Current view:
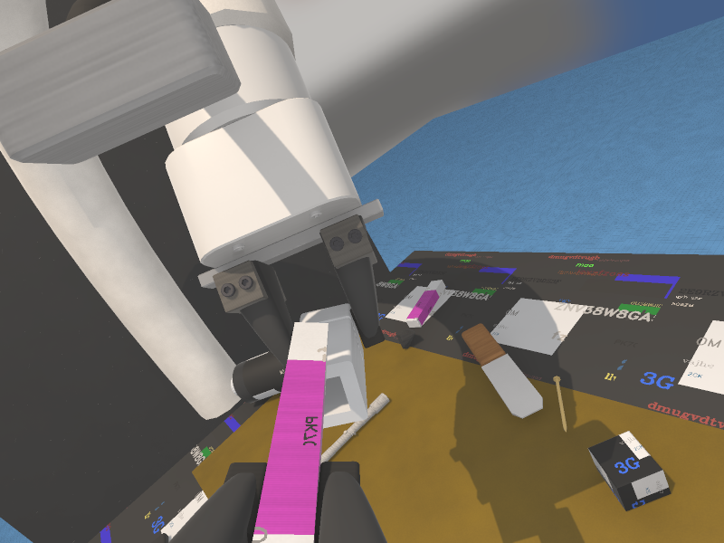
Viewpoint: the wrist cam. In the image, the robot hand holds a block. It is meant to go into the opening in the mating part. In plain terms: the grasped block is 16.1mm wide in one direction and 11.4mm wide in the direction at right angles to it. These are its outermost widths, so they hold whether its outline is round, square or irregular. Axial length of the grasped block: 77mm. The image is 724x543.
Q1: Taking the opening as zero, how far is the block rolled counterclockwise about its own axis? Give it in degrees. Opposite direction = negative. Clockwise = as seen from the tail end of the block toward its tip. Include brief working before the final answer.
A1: Across its tip, its midline runs from (297, 340) to (325, 341)
Matched to the opening, that would run from (297, 344) to (325, 338)
So it's rolled about 17° clockwise
So: -17
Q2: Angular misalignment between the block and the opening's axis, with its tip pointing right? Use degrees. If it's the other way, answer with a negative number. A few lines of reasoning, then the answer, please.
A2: Tip at (311, 341)
50 mm back along its center line: (297, 459)
If it were straight, that would be at (297, 453)
The difference has a component of 0.1 px left
At about 4.1 px/mm, that's 0.1 / 4.1 = 0.0 mm
Its tail end leans asin(0.0 / 50) = 0° that way
So: 0
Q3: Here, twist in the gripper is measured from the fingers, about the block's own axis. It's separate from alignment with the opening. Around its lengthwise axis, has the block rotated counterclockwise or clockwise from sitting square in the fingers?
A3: clockwise
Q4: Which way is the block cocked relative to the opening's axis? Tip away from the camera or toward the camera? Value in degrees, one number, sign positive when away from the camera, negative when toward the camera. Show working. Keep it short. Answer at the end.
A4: If it were straight, the block would be seen about 33° from end-on
It's seen about 35° from end-on
Its tail end leans 35 - 33 = 2° away from the camera, so its tip points toward the camera
So: -2
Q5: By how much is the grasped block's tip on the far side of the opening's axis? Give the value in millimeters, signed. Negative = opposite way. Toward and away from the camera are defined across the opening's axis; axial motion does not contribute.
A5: -24.4
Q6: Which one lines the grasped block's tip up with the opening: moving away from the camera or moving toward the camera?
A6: away
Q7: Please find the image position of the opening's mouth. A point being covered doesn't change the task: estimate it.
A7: (329, 397)
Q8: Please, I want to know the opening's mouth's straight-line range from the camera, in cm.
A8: 17.0 cm
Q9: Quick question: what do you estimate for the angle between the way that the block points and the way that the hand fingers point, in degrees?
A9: 6°
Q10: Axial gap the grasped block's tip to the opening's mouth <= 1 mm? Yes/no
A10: yes
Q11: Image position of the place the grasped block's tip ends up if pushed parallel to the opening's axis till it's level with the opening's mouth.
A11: (311, 340)
